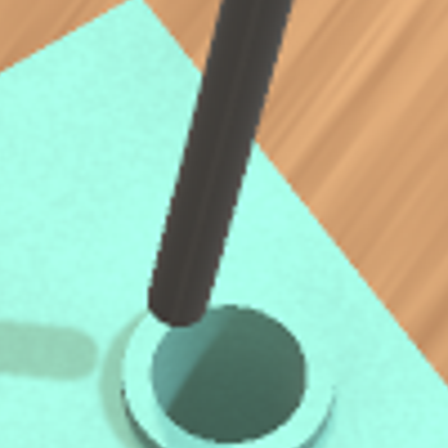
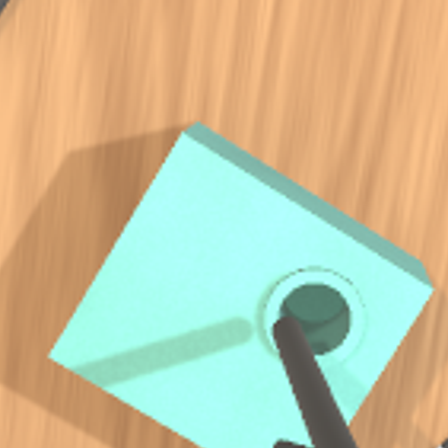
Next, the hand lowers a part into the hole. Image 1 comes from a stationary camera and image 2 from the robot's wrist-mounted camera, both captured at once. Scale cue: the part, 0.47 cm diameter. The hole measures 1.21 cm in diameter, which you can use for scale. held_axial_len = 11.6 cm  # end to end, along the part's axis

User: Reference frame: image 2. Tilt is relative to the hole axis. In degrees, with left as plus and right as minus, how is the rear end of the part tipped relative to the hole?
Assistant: -6°

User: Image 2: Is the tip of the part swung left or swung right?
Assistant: It's swung left.

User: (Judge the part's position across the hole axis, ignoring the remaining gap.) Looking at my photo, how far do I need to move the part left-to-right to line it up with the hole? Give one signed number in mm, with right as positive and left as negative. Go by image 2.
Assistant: +4.5 mm

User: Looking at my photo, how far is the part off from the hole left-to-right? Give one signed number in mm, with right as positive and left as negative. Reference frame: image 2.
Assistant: -4.5 mm

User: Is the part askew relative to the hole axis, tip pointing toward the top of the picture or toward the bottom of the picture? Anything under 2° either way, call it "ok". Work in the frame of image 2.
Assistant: ok
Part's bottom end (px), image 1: (177, 299)
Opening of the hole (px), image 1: (228, 374)
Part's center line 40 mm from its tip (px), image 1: (247, 38)
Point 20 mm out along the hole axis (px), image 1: (238, 245)
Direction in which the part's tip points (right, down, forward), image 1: [-0.02, 0.36, 0.93]
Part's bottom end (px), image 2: (286, 331)
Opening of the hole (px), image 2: (314, 319)
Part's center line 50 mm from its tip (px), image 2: (318, 407)
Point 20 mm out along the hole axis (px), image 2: (314, 343)
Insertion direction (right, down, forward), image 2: [-0.06, -0.21, 0.98]
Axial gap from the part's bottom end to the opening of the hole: 8.8 mm
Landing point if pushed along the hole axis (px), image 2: (287, 320)
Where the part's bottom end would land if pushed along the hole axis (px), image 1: (174, 355)

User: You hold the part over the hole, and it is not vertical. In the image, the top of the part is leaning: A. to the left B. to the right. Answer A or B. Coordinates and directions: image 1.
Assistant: B

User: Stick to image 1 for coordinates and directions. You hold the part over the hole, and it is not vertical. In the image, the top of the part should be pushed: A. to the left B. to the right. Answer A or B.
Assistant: A
